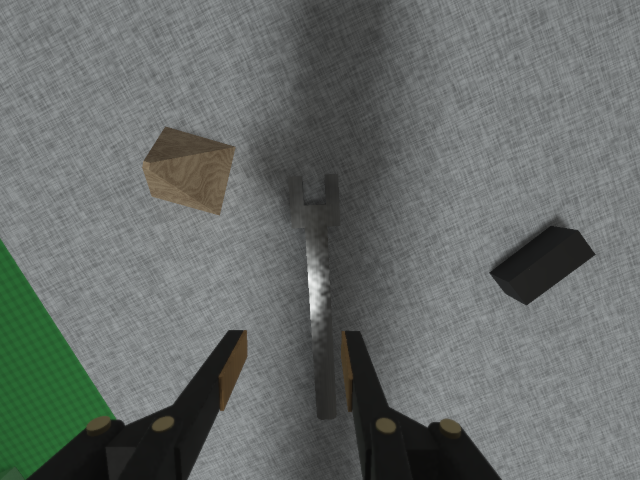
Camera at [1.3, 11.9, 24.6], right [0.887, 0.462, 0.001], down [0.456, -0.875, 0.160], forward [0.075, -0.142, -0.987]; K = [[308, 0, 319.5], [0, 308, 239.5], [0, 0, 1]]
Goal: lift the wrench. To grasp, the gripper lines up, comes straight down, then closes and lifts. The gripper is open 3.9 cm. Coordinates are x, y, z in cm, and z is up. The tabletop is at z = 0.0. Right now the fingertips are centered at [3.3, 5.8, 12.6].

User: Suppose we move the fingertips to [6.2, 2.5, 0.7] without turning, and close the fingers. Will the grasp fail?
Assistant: No

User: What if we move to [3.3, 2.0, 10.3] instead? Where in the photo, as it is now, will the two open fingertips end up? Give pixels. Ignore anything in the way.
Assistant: [225, 383] and [302, 383]

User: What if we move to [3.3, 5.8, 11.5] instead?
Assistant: [253, 331] and [339, 331]
